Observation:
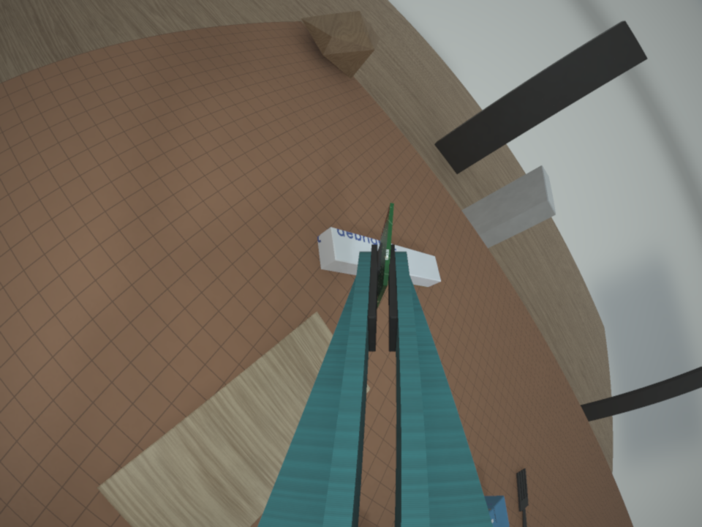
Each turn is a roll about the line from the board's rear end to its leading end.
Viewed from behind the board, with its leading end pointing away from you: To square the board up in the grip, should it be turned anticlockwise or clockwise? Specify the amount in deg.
Anticlockwise, 9 degrees

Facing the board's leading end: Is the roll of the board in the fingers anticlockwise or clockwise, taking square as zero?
Anticlockwise

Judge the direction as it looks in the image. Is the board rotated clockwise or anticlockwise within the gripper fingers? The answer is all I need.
Clockwise
